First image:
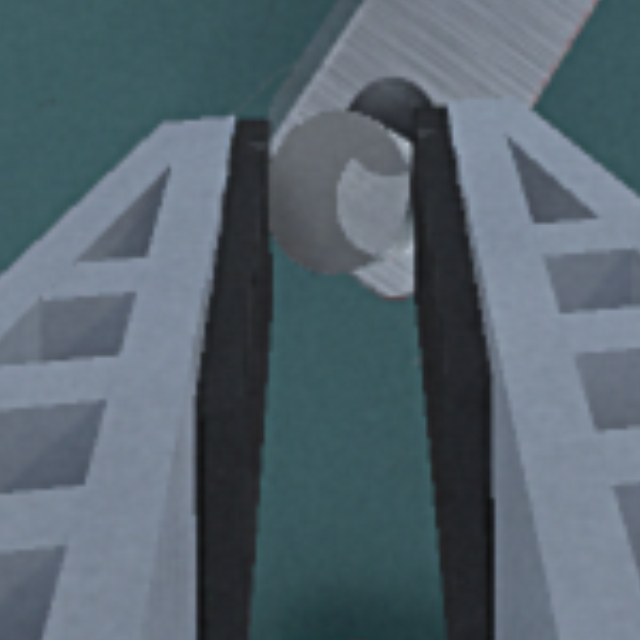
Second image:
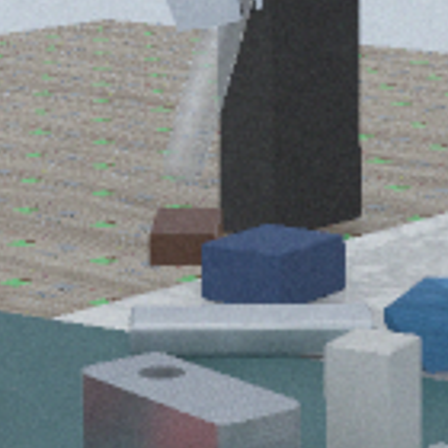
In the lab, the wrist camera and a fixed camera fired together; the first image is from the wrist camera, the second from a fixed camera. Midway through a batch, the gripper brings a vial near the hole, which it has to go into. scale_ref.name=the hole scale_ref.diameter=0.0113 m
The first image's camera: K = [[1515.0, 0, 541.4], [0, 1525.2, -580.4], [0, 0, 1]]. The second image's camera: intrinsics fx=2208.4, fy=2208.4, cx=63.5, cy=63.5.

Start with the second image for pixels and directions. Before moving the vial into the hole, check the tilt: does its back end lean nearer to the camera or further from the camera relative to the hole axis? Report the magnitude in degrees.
0°
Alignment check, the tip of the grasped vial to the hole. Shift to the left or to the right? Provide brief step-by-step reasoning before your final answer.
Tip at [177, 183], hole at [161, 372]
Gap along the axis ≈ 45.5 mm
Pushed straight in, it lands at [180, 373]
Its miss has a component of 18.7 px to the right
Scale that way ≈ 4.25 px/mm
Offset = 18.7 / 4.25 = 4.4 mm
So: left
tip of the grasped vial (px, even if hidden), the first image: [389, 198]
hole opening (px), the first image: [391, 126]
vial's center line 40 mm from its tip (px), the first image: [346, 191]
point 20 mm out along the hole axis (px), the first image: [393, 172]
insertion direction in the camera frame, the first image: [-0.11, 0.20, 0.97]
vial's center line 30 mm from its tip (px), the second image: [213, 60]
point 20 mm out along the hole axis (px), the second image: [160, 289]
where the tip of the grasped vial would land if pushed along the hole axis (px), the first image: [386, 87]
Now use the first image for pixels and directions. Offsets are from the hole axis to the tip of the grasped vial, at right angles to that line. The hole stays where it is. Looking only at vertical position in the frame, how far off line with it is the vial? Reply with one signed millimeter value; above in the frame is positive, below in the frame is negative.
+4.4 mm
